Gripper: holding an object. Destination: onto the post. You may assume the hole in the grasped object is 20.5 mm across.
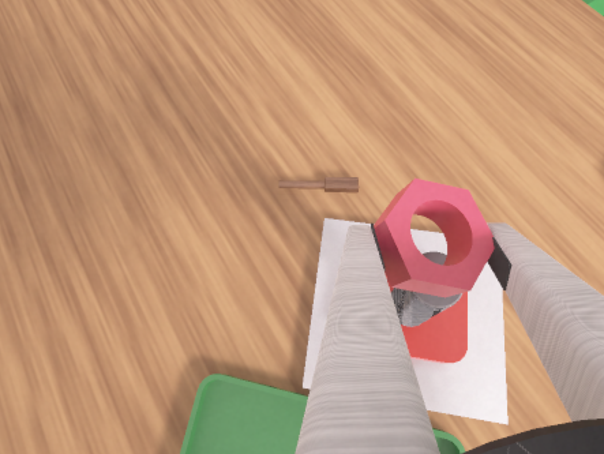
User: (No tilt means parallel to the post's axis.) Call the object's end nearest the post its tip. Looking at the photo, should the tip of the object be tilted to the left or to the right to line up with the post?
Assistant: To the right.

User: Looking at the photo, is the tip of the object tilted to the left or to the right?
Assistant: To the left.

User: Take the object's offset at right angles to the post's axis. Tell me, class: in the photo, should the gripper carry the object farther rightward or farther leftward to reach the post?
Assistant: It should carry it farther rightward.

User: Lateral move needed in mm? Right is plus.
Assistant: 6 mm

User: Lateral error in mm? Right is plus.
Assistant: -6 mm

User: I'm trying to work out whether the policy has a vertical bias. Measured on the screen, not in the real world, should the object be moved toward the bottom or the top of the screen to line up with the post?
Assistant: Bottom

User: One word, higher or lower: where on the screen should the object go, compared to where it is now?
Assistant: lower

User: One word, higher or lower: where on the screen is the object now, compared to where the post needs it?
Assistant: higher
